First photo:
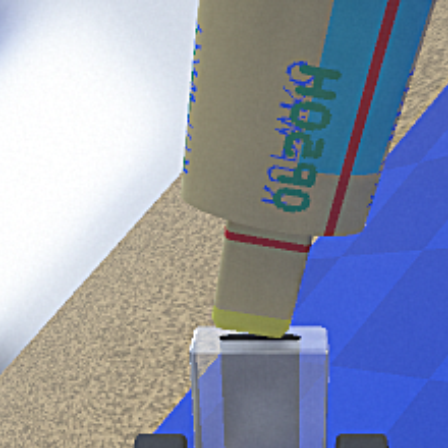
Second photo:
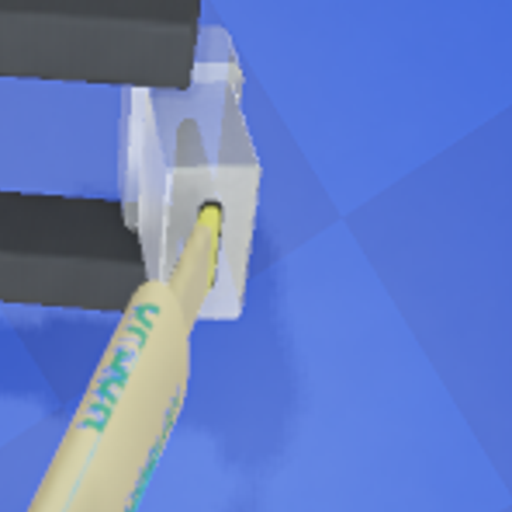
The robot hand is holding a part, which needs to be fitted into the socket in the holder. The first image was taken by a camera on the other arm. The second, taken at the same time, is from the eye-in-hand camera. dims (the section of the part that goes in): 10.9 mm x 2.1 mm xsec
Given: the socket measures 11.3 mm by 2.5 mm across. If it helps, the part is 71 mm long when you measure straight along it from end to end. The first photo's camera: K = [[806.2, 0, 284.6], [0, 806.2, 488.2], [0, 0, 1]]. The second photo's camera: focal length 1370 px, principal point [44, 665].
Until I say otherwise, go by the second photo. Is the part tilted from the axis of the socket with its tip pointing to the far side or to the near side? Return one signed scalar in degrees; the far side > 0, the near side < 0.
-2.9
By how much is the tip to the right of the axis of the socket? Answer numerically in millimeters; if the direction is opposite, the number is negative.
1
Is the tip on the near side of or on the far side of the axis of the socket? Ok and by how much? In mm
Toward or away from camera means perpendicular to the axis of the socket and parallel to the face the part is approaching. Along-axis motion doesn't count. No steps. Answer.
1 mm to the near side
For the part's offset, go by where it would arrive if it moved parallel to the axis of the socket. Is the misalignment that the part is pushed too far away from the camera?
No
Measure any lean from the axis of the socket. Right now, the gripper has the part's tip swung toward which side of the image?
Right
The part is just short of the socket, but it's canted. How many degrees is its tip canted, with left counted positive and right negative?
-26.7°
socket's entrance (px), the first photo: [259, 337]
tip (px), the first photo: [249, 328]
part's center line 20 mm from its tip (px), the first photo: [274, 207]
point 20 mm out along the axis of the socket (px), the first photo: [257, 188]
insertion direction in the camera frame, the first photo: [0.00, 0.87, 0.49]
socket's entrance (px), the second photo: [206, 247]
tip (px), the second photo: [209, 242]
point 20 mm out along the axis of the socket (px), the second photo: [233, 351]
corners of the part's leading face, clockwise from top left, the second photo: [204, 206], [220, 209], [214, 276], [199, 273]
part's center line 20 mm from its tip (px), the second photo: [152, 367]
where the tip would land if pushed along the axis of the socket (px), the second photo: [208, 236]
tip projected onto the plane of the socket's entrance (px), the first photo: [249, 337]
